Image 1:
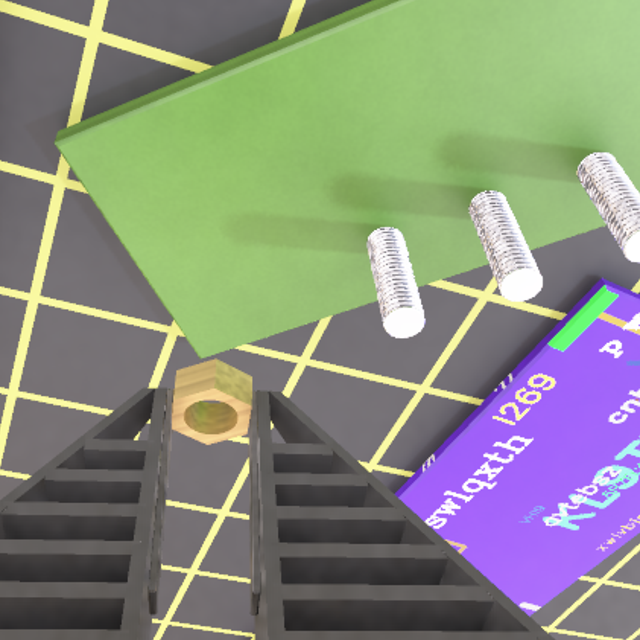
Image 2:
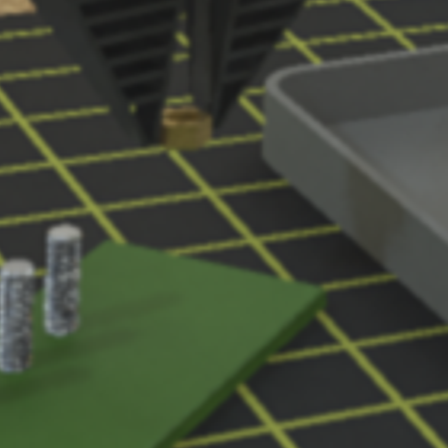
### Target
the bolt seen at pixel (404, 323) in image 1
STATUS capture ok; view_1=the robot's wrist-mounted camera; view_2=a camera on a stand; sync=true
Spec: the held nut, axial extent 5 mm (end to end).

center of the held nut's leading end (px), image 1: (213, 386)
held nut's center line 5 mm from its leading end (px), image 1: (210, 416)
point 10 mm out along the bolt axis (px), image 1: (416, 375)
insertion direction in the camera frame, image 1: [-0.03, -0.62, 0.78]
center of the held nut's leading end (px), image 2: (180, 141)
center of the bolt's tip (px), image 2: (64, 232)
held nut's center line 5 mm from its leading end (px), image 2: (181, 117)
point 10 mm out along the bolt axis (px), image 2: (66, 182)
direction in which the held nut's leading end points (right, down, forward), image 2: [-0.08, 0.97, 0.22]
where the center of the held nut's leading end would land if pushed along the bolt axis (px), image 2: (178, 195)
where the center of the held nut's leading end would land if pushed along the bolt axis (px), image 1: (215, 327)
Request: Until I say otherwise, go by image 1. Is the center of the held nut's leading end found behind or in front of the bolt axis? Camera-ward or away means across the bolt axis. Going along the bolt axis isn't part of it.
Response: in front
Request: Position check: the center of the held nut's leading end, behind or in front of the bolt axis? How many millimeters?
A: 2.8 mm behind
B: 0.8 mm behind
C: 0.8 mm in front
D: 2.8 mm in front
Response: D
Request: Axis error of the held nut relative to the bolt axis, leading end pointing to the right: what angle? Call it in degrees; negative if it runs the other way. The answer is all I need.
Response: 2
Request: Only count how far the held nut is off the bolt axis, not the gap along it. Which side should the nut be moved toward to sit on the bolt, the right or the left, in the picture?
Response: right
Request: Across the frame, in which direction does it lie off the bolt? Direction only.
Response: left
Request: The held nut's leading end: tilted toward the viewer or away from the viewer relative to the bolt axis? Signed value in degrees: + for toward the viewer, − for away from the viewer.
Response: 2
